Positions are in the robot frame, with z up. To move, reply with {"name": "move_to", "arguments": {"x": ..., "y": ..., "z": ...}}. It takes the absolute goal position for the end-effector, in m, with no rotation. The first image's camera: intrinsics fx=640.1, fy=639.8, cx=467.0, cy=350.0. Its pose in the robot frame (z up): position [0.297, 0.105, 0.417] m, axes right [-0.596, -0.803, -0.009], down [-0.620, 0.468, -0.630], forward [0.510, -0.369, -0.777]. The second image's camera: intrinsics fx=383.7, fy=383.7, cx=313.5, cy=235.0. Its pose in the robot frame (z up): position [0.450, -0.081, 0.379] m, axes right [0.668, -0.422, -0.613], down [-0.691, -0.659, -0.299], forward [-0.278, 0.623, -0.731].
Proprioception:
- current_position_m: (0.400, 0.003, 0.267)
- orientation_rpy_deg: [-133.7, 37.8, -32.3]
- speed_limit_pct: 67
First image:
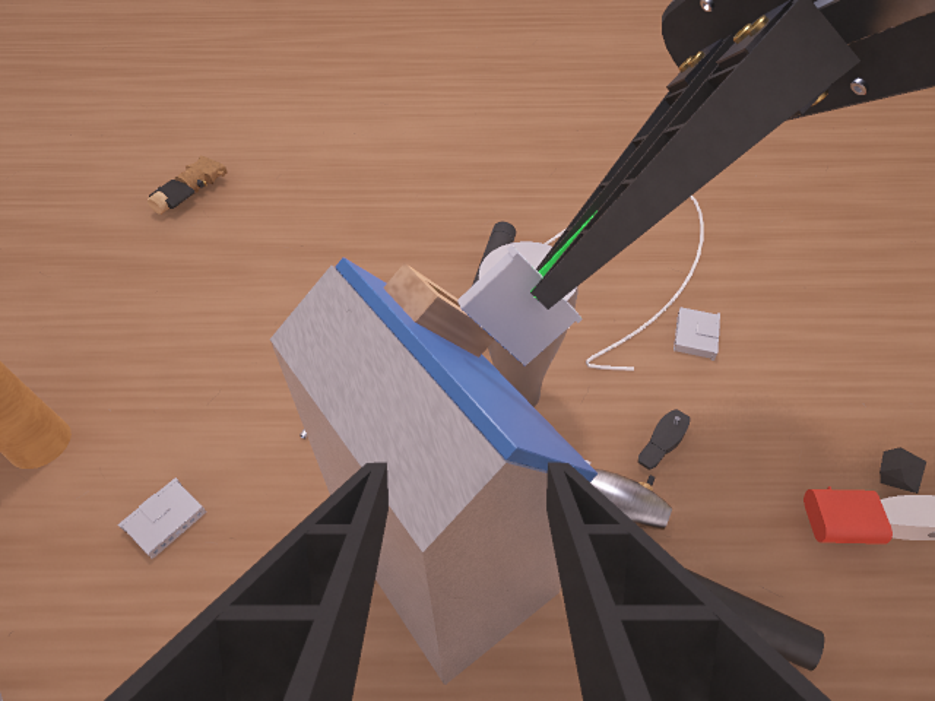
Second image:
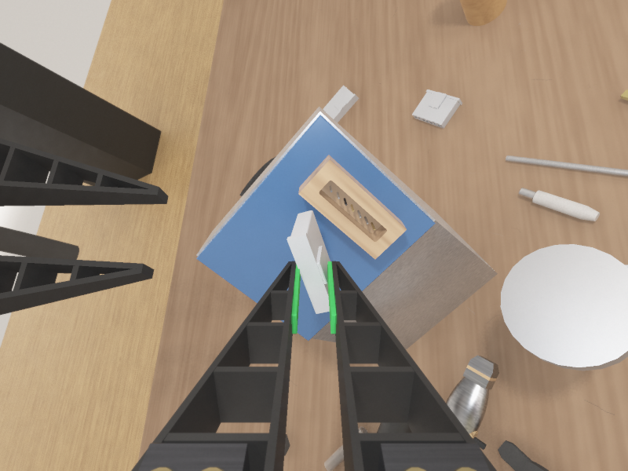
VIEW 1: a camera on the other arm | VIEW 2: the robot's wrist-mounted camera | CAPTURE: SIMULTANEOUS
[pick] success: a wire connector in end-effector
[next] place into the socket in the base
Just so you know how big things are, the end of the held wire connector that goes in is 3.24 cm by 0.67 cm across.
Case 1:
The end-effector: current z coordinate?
0.267 m
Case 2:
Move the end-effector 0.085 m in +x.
{"name": "move_to", "arguments": {"x": 0.485, "y": 0.003, "z": 0.267}}
